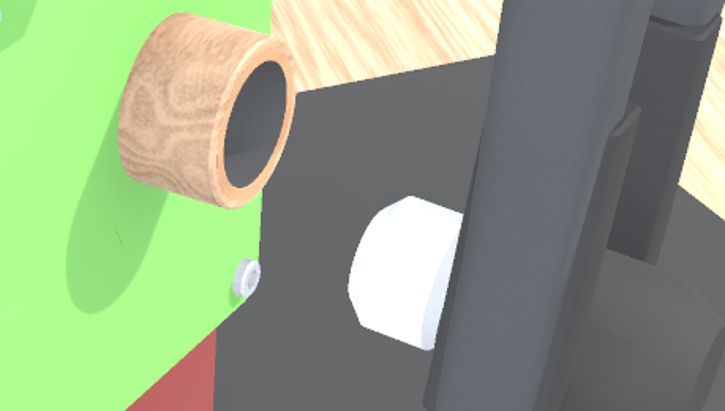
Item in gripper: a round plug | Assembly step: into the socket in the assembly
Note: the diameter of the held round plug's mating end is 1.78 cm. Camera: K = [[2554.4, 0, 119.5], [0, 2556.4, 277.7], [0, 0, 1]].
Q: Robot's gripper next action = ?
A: Tilt the round plug's back end 3° up in the image and 5° towards the camera, pivoting on its tip. Move the round plug 12.3 mm up in the image and 21.2 mm away from the camera. Then slide it straight in.
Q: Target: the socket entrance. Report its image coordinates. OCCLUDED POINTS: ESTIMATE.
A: (255, 124)
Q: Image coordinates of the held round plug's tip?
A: (369, 254)
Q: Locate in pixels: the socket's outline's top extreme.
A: (274, 61)
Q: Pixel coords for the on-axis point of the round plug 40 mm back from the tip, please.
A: (665, 364)
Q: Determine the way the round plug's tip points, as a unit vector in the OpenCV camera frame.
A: [-0.87, -0.34, 0.35]
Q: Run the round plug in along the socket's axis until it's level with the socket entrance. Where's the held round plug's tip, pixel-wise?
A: (167, 191)
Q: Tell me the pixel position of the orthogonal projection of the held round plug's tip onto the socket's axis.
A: (450, 181)
